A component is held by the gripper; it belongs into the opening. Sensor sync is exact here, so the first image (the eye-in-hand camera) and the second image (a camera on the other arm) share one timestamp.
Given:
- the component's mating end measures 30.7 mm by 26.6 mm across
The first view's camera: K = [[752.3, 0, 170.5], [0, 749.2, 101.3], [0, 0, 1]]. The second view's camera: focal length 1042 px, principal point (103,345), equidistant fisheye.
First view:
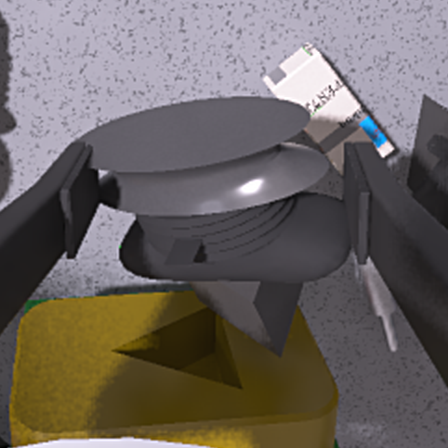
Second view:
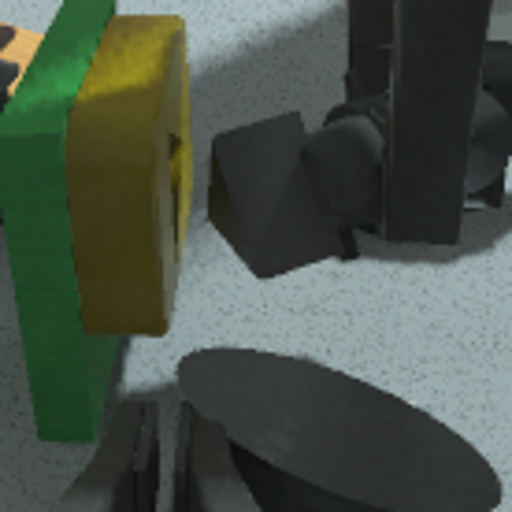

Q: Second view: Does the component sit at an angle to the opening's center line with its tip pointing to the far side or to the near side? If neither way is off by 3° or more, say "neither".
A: Near side
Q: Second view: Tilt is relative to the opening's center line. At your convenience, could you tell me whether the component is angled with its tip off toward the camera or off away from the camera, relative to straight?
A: Toward
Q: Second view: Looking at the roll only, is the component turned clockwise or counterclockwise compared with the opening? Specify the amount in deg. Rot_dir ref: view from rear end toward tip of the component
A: Clockwise, 31.9°
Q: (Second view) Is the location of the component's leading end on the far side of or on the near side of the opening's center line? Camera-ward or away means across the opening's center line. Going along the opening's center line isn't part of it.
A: Near side
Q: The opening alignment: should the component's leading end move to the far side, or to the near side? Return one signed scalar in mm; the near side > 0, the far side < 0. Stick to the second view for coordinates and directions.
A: -17
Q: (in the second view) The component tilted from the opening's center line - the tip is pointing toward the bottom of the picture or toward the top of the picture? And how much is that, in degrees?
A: Down, 17.7°
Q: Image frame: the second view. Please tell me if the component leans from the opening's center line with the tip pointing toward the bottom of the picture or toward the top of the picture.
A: Down
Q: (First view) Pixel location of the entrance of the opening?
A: (189,345)
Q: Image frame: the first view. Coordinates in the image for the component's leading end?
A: (264,306)
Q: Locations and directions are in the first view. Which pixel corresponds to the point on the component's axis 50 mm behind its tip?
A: (187,149)
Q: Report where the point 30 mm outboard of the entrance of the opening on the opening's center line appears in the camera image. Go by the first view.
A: (191,239)
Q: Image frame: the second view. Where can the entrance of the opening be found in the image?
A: (176,180)
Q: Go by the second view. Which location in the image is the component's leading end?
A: (224,212)
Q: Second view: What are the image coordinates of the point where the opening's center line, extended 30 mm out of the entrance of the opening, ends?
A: (310,181)
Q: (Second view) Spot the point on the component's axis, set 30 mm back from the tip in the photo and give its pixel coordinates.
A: (352,171)
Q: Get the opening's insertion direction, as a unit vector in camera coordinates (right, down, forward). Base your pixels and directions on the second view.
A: [-0.99, -0.03, 0.17]
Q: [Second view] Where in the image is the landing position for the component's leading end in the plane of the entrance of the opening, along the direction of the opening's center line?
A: (168,211)
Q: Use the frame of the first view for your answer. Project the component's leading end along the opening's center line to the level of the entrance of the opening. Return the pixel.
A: (261,346)
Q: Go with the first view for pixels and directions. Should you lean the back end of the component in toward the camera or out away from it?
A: away
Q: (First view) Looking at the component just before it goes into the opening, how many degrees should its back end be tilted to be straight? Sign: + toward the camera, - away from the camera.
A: -12.7°
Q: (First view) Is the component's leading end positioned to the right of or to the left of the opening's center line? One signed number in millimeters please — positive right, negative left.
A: 18
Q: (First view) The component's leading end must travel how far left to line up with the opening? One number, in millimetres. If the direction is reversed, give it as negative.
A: 18
